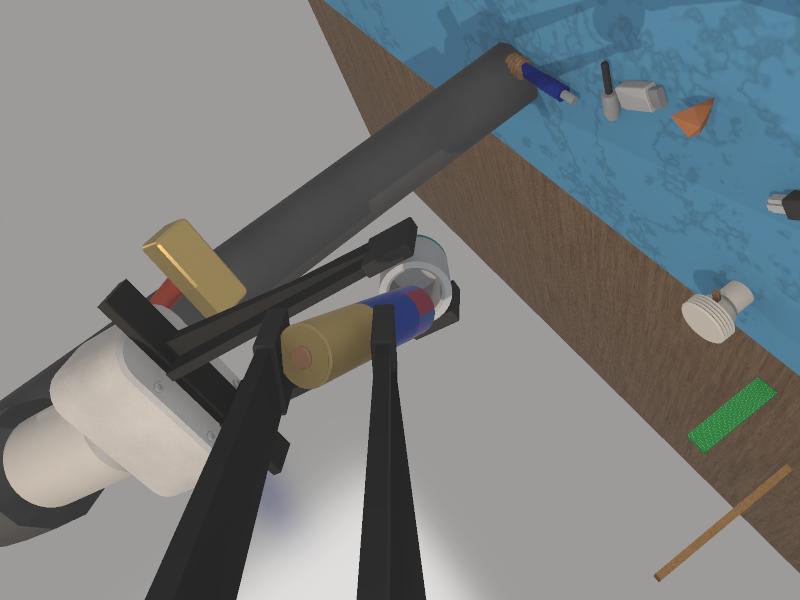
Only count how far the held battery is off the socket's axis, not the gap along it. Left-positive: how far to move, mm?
-1.5 mm
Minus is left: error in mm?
-1.5 mm
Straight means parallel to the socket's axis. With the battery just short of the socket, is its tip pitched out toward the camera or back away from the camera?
Back away from the camera
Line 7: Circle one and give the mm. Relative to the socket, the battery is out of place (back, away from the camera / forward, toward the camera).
Forward, toward the camera, 1.0 mm
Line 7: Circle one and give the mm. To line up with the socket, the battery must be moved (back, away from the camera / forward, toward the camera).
Back, away from the camera, 1.0 mm
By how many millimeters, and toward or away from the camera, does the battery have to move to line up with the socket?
1.0 mm away from the camera.
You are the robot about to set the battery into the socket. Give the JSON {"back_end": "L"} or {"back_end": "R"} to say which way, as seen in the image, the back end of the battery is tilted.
{"back_end": "L"}
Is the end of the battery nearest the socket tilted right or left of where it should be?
right
